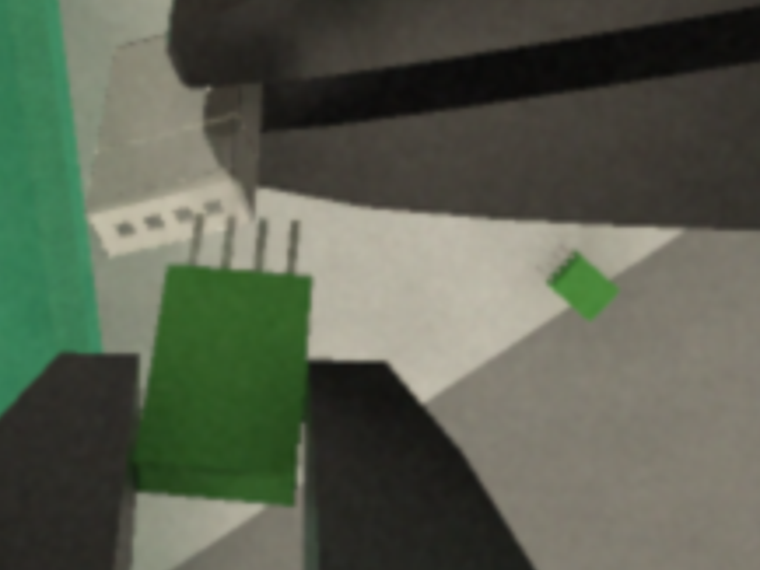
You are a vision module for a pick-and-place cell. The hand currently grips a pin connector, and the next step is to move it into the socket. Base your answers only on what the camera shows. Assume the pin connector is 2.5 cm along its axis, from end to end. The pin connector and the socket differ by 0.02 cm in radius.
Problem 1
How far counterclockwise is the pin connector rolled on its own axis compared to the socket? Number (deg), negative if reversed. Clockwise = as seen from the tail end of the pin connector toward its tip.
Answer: -21.2
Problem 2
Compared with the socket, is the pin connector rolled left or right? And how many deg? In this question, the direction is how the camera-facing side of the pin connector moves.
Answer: 21.2 deg right
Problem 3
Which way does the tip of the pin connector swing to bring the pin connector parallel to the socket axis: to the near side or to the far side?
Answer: far side
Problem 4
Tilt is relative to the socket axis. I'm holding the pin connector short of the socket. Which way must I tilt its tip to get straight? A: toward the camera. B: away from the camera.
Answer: B
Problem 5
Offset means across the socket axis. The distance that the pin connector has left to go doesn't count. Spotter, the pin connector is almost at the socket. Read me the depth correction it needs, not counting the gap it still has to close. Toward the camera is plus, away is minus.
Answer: -1.5 mm
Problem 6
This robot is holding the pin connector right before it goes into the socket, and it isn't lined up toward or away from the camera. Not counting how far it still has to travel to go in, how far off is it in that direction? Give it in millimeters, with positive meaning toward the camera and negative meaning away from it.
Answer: +1.5 mm
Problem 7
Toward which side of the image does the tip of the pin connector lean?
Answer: Right
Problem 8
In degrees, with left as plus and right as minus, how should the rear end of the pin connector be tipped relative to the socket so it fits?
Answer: -2.4°
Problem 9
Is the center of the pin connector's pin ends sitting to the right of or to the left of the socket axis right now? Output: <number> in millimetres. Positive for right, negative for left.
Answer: 6.3
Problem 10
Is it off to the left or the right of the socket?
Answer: right
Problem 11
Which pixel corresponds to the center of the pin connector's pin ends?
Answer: (247, 219)
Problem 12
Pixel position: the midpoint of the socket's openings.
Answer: (169, 218)
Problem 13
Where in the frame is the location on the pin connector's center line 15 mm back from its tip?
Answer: (229, 368)
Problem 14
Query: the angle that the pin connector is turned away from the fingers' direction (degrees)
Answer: 6.5
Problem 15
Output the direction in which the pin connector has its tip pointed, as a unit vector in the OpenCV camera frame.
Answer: [0.09, -0.63, 0.77]
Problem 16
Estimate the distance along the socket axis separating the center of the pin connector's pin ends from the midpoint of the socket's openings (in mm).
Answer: 1.0
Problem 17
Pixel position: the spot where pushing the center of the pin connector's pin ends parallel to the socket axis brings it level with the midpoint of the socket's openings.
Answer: (248, 212)
